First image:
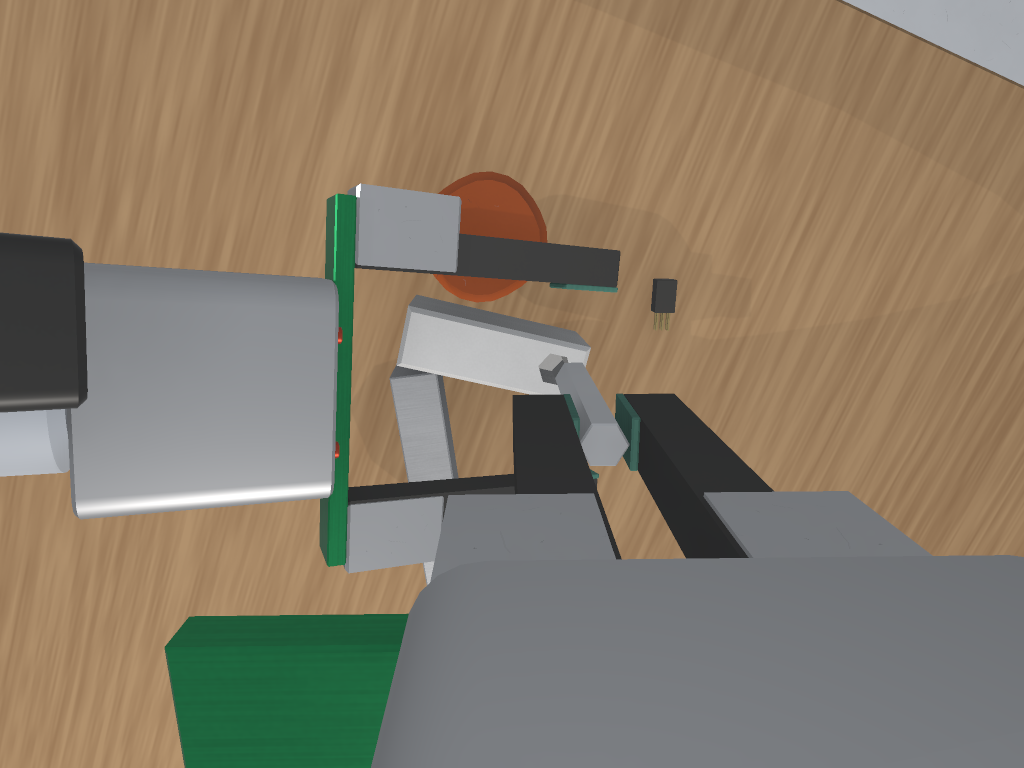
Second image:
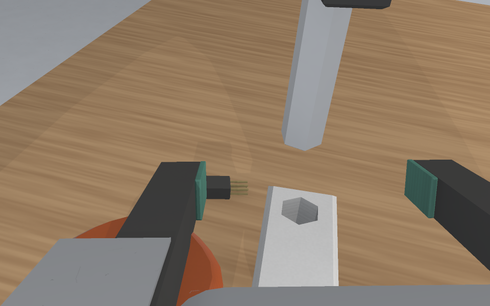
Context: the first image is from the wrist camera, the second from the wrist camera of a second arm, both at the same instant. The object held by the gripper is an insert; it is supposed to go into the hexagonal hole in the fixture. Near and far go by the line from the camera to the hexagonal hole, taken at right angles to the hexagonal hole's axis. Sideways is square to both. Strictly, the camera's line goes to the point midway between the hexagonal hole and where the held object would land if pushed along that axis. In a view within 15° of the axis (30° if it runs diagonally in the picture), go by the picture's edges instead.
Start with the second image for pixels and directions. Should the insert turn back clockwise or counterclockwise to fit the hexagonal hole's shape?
clockwise

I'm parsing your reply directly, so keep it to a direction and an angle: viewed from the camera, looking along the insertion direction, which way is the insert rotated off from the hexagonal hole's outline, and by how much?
counterclockwise 14°

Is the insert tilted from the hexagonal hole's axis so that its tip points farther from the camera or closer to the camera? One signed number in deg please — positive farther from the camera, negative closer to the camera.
3

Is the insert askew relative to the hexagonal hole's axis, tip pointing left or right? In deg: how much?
0 deg

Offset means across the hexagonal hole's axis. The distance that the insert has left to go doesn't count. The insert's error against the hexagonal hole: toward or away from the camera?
Away

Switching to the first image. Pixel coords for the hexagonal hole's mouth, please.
[554, 369]

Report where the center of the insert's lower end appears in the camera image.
[573, 377]

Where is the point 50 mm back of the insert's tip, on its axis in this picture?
[594, 423]

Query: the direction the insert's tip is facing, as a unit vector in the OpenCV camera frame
[-0.01, -0.25, 0.97]

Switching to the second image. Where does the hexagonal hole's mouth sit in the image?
[299, 210]

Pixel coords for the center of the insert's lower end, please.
[300, 138]

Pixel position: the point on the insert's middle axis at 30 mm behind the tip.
[319, 41]

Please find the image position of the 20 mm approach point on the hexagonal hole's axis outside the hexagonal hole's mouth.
[310, 159]

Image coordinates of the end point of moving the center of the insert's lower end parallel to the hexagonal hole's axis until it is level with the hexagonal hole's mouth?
[288, 204]

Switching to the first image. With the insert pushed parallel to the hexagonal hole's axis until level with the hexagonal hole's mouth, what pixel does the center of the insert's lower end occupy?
[562, 361]

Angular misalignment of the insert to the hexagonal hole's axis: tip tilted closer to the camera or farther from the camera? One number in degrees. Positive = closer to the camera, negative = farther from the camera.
-2

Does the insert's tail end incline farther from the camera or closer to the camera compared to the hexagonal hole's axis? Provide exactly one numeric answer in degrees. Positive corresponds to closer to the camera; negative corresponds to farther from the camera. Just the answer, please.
2
